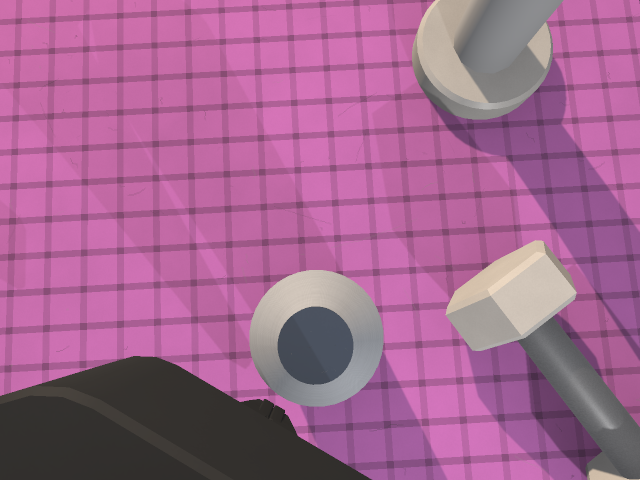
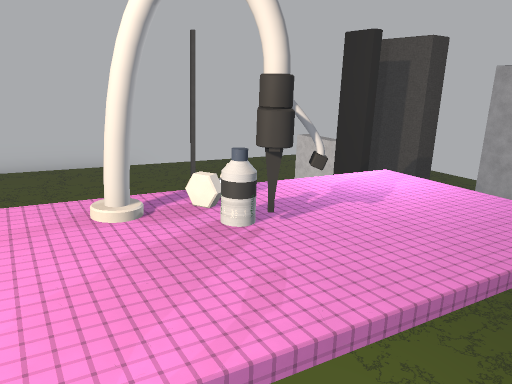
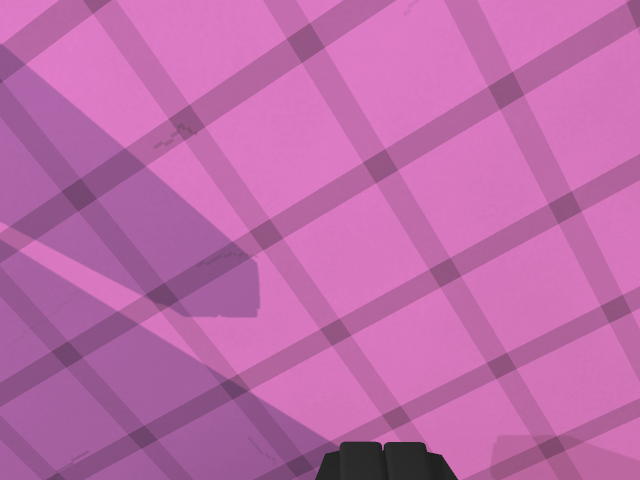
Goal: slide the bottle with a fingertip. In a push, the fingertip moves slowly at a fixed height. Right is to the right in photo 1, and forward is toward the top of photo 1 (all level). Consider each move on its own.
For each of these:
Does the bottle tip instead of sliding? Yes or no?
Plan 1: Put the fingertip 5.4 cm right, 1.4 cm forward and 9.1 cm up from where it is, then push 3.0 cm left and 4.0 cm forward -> Yes
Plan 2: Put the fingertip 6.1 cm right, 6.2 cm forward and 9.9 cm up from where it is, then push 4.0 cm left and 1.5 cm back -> Yes
